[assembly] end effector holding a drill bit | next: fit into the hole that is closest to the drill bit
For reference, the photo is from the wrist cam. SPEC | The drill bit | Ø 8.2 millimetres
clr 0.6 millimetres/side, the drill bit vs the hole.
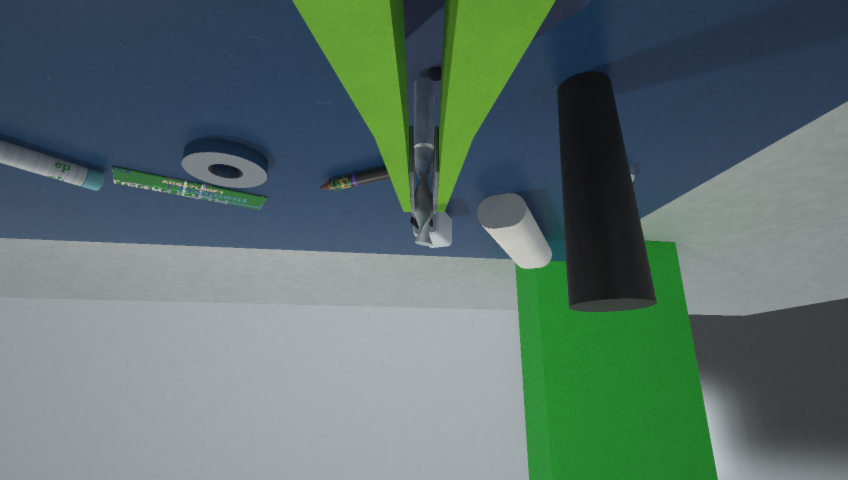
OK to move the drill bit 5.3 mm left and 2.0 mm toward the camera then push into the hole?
Not yet. That move goes the wrong way. Shift the drill bit 5.3 mm right and 2.0 mm toward the camera. Then push it straight in.
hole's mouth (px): (436, 73)
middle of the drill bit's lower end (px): (424, 81)
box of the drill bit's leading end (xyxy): [416, 76, 431, 86]
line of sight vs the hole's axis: 52°
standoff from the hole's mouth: 2.5 mm
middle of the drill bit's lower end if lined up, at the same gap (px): (436, 78)
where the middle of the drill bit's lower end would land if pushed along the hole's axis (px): (424, 77)
